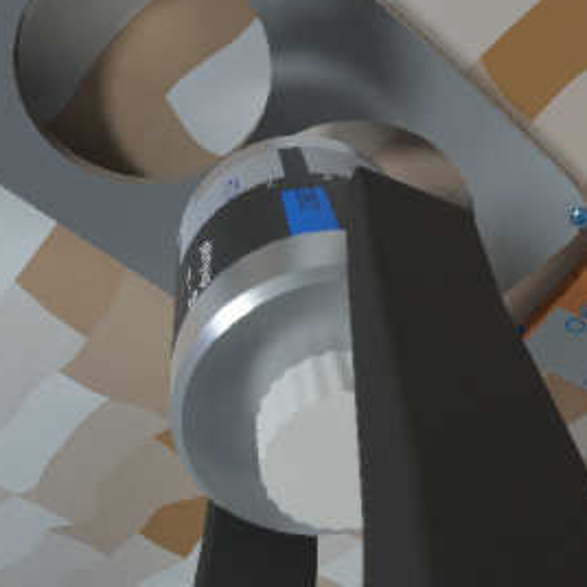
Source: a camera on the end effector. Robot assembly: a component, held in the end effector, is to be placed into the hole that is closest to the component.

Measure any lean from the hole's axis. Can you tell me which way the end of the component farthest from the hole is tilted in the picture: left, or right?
Right

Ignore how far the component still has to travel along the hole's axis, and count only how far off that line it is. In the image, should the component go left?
No

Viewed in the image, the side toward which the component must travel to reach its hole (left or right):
Right

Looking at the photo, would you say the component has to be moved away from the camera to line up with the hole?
Yes

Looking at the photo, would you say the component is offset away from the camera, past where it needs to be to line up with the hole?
No

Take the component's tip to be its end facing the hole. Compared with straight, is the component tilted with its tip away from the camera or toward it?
It's tilted with its tip away from the camera.

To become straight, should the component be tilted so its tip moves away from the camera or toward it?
It should be tilted so its tip moves toward the camera.
